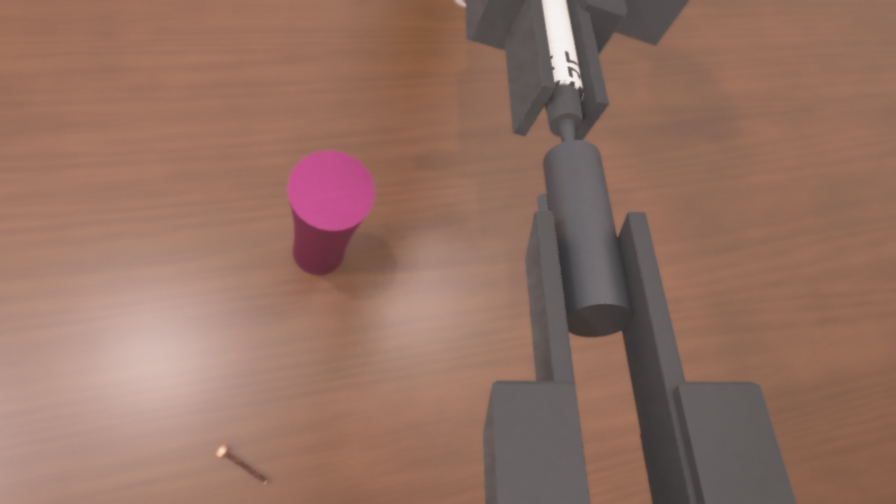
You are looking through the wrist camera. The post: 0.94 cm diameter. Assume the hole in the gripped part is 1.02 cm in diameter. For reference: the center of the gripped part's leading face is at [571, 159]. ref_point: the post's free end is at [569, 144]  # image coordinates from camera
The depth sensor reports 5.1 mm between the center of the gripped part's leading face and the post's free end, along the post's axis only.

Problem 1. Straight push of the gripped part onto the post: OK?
Yes. It's lined up and straight, so slide it straight on.
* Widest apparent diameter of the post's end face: 12 px
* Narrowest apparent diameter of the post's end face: 8 px
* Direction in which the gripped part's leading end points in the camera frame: [-0.01, -0.82, 0.58]
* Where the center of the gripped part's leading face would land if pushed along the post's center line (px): [569, 144]
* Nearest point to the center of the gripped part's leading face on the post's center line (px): [571, 159]
